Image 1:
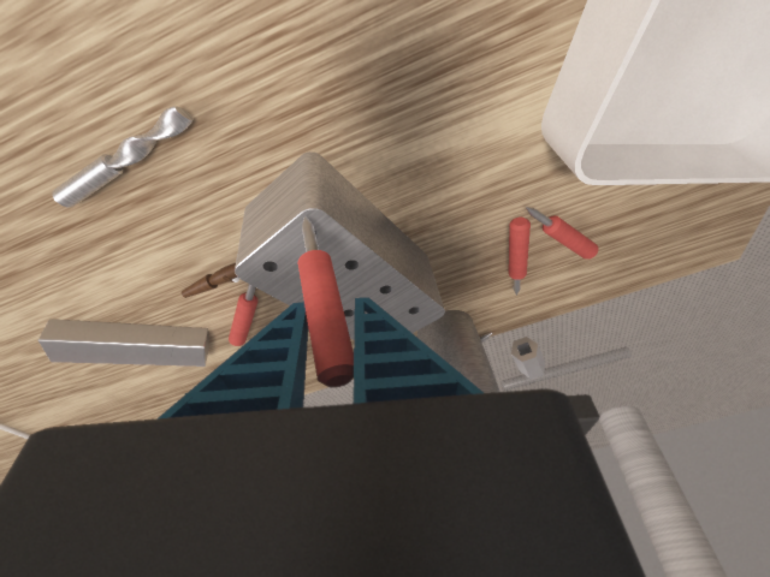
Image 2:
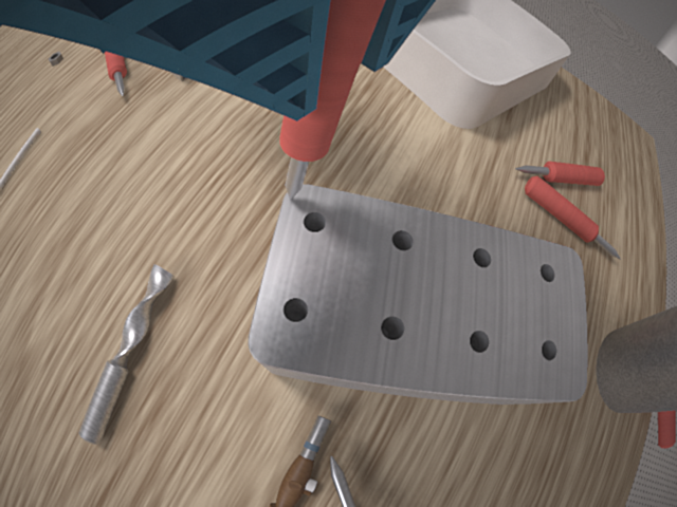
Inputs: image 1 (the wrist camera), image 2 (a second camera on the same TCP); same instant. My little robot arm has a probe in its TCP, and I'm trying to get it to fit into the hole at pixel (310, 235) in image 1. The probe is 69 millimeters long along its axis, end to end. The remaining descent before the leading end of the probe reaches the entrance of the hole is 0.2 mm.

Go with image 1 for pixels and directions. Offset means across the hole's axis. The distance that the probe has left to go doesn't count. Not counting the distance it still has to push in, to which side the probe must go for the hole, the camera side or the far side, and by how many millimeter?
To the far side, 9.5 mm.
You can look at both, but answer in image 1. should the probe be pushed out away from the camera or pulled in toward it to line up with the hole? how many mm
pushed out away from the camera, 9.5 mm
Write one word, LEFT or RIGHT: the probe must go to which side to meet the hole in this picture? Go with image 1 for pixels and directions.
RIGHT
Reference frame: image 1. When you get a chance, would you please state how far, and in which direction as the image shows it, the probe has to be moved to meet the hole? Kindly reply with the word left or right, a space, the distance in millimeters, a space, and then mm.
right 1.9 mm
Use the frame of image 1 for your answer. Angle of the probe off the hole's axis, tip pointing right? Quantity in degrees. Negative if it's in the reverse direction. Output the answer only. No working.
-7
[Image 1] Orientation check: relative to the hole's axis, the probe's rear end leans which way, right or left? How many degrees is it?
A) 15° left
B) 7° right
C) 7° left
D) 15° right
B
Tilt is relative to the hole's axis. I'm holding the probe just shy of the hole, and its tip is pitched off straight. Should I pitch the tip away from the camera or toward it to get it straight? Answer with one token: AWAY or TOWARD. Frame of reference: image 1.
AWAY
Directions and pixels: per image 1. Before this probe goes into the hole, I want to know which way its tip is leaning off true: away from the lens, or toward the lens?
Toward the lens
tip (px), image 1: [305, 216]
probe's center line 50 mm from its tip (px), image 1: [327, 323]
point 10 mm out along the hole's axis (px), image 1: [311, 251]
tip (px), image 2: [290, 198]
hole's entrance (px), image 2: [314, 222]
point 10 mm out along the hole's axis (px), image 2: [316, 203]
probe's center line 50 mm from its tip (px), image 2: [331, 46]
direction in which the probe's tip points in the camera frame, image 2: [-0.24, 0.40, 0.88]
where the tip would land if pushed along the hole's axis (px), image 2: [290, 199]
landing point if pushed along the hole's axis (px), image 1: [305, 215]
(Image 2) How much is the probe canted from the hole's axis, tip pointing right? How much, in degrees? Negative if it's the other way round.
-7
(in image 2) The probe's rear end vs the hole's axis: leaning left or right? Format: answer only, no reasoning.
right
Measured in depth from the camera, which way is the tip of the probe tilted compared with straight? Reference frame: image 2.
Toward the camera
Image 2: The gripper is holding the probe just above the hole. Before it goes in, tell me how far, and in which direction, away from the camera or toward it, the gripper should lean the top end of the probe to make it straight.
2 degrees, toward the camera
